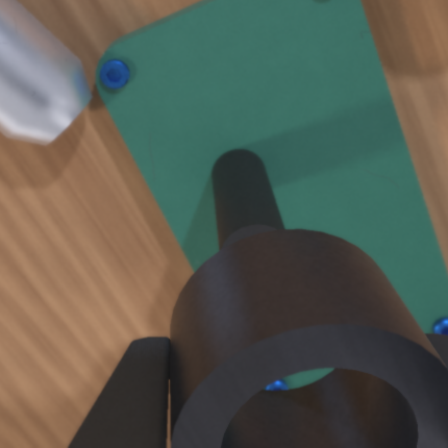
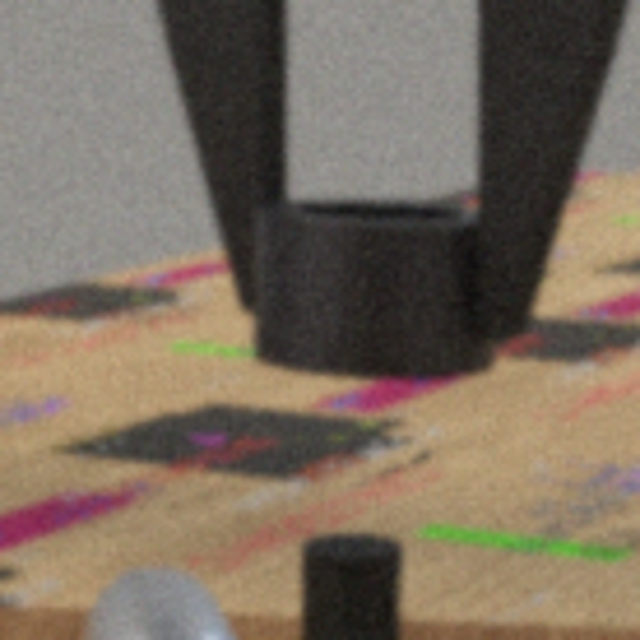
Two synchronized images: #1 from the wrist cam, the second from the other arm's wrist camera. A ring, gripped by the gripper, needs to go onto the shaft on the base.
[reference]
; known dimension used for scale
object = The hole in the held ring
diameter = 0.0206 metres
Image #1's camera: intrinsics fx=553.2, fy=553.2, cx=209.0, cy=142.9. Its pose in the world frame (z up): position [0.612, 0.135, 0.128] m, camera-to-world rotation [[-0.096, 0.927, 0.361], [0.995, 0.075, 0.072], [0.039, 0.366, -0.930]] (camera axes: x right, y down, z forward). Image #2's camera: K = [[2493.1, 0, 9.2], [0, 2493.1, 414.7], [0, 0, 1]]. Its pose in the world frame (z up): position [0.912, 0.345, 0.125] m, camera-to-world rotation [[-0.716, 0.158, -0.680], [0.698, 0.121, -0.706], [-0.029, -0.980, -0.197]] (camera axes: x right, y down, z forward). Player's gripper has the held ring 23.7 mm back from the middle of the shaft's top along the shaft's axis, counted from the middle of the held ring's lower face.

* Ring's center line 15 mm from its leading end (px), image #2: x=378, y=243
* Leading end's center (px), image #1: x=283, y=329
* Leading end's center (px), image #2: x=373, y=360

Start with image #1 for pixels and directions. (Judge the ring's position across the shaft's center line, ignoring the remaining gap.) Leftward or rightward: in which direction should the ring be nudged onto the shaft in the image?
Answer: Leftward

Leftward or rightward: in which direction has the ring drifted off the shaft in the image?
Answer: Rightward
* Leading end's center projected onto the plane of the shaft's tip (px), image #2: x=373, y=539

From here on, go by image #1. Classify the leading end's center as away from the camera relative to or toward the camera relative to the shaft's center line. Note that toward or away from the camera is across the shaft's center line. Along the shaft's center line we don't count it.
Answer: Toward

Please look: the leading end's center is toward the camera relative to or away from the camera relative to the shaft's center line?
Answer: Toward
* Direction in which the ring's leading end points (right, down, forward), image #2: [-0.02, 0.98, 0.19]
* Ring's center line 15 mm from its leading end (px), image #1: x=310, y=417

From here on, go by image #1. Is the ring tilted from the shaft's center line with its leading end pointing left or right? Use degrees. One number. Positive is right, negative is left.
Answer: -2
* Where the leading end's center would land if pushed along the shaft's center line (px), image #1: x=261, y=237

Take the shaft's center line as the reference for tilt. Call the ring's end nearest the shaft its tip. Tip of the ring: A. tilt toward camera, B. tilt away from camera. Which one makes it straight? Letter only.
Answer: A

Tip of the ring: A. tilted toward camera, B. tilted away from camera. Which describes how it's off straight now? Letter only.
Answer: B
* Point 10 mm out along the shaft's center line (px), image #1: x=263, y=291
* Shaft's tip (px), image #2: x=351, y=545
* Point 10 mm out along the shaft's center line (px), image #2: x=351, y=469
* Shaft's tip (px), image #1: x=256, y=256
